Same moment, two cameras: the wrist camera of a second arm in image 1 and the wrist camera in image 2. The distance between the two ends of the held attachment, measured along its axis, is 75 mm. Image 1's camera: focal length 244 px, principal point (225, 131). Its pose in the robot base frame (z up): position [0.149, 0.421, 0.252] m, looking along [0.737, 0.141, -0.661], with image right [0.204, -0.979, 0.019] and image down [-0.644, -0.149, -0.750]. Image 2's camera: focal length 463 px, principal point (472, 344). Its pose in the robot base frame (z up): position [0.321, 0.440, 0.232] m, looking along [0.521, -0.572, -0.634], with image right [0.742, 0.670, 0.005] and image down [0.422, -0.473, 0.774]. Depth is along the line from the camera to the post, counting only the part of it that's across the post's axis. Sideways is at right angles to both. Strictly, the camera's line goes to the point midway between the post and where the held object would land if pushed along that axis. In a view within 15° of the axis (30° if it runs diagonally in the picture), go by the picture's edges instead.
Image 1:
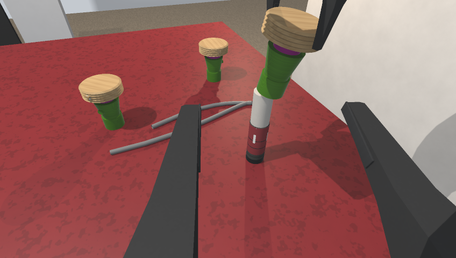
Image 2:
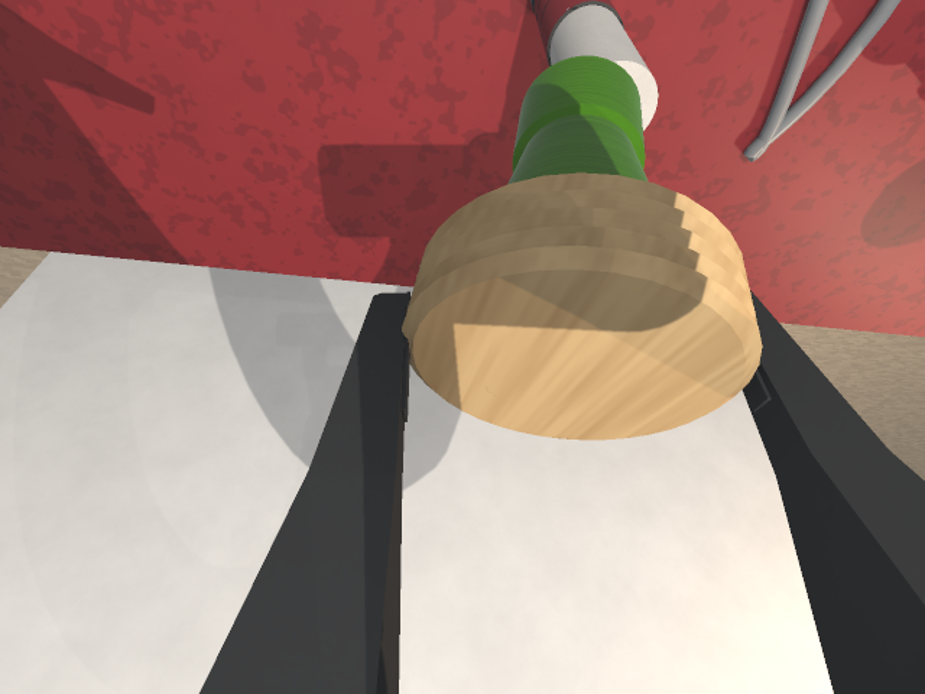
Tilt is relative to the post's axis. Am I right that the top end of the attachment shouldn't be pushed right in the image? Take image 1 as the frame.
Yes
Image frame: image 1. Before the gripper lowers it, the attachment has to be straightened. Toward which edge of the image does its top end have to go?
Left
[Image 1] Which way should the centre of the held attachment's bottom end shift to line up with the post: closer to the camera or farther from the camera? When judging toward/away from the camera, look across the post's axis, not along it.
farther
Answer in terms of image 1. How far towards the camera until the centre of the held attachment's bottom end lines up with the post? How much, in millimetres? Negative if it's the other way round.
-8
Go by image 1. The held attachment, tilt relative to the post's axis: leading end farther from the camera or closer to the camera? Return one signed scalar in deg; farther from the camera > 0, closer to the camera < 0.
+3
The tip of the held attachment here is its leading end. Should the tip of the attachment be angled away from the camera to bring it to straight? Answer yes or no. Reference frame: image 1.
no
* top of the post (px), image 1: (264, 91)
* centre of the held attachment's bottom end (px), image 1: (269, 90)
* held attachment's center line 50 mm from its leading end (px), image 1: (287, 47)
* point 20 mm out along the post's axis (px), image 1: (266, 74)
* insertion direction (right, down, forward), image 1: [-0.02, 0.75, 0.66]
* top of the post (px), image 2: (612, 109)
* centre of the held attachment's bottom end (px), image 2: (578, 117)
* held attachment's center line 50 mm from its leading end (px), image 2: (571, 263)
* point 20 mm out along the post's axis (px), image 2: (629, 147)
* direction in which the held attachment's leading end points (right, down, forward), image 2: [0.15, -0.83, 0.54]
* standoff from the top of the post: 6 mm
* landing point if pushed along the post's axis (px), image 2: (575, 106)
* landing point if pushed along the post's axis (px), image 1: (269, 95)
